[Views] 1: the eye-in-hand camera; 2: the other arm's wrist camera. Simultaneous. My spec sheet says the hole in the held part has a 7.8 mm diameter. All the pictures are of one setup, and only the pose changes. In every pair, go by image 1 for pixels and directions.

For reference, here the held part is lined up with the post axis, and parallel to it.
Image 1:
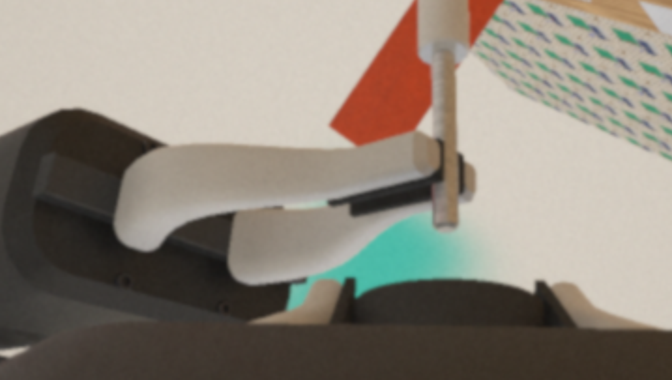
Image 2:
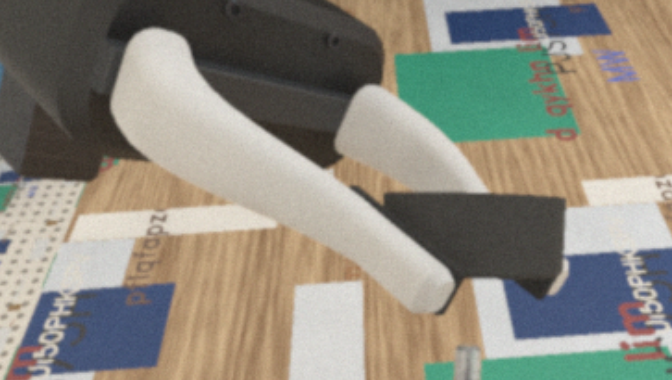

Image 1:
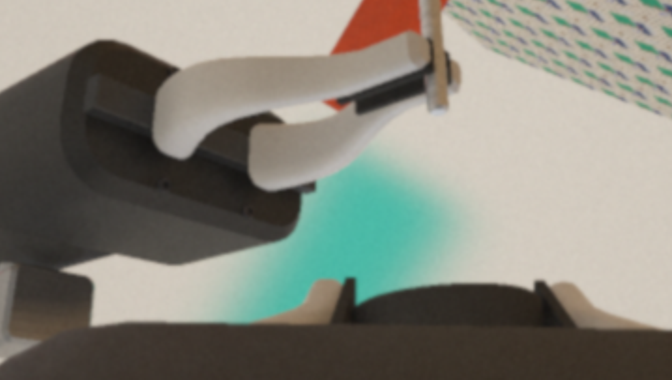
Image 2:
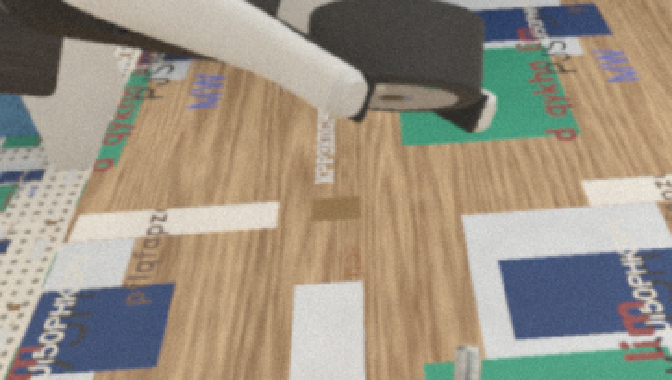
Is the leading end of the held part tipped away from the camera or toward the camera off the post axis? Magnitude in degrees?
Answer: away, 0.7 deg
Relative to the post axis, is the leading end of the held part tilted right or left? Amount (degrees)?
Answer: left, 0.9 deg
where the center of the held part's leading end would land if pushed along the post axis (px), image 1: [428, 75]
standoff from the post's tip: 0.0529 m

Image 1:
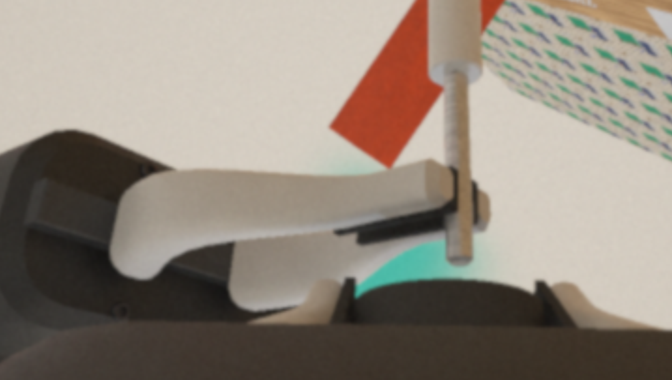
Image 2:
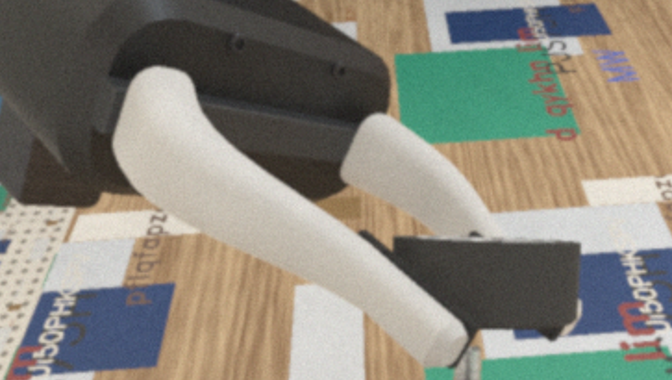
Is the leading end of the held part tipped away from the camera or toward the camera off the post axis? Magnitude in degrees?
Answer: 0.0 deg
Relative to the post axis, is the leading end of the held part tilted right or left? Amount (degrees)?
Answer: 0.0 deg
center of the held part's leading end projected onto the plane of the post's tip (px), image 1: [446, 270]
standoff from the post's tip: 0.0068 m

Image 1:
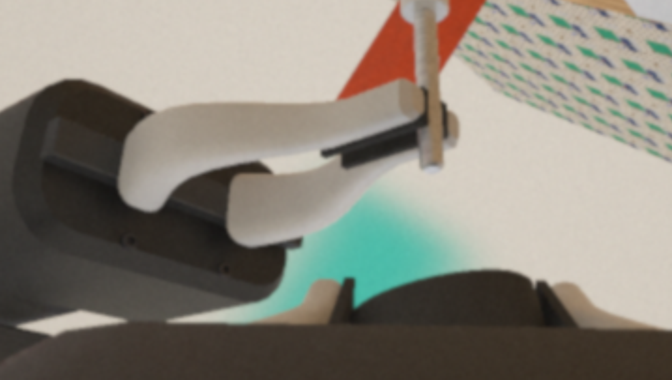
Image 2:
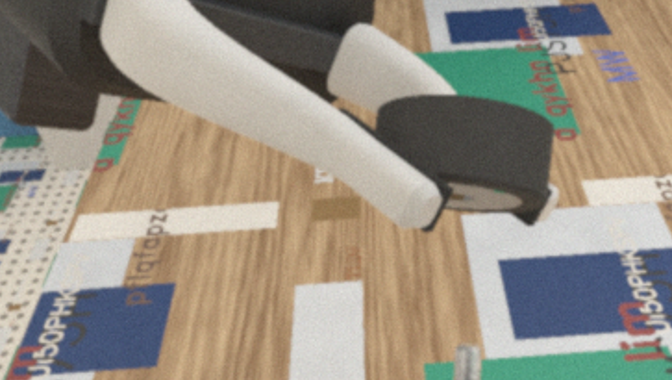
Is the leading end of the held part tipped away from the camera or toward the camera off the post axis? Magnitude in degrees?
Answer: away, 0.5 deg
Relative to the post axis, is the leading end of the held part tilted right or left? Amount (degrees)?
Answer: left, 9.4 deg
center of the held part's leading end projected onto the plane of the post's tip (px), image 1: [433, 161]
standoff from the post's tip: 0.0315 m

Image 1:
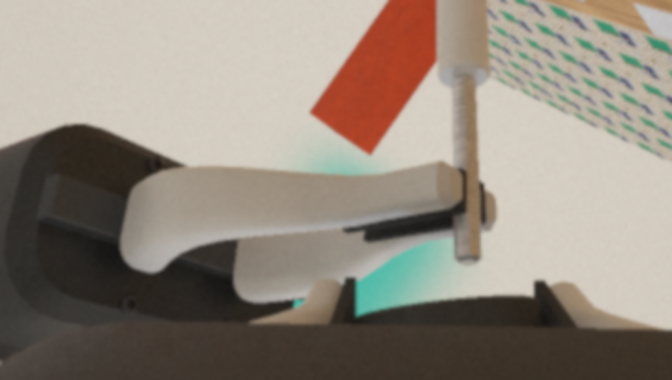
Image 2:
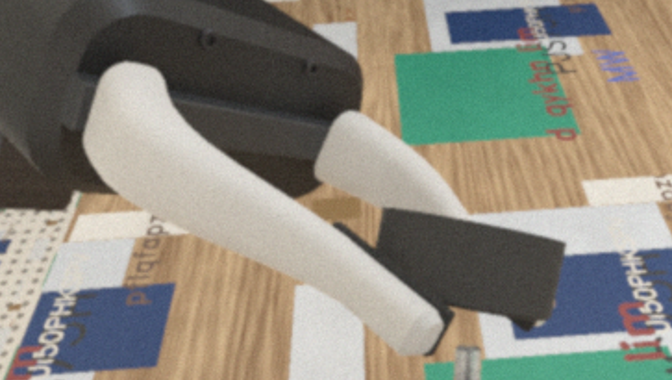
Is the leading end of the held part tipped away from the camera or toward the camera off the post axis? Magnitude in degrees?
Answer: toward, 7.1 deg
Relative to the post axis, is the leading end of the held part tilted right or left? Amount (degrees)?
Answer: left, 6.5 deg
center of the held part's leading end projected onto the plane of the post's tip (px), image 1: [443, 262]
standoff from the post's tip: 0.0097 m
